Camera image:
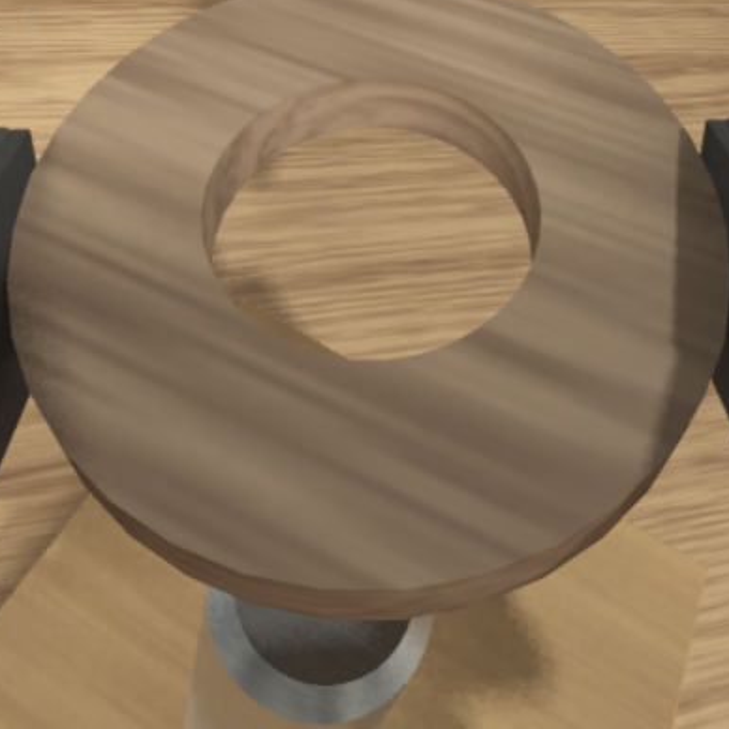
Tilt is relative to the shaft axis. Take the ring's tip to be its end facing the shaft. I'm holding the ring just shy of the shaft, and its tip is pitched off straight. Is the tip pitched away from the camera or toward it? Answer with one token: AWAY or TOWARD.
AWAY

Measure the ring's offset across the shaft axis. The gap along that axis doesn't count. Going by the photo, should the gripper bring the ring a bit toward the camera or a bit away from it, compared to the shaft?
A bit toward the camera, 20.1 mm.

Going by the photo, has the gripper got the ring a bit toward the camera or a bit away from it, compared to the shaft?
A bit away from the camera, 20.1 mm.

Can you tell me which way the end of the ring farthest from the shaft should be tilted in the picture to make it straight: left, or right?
Right
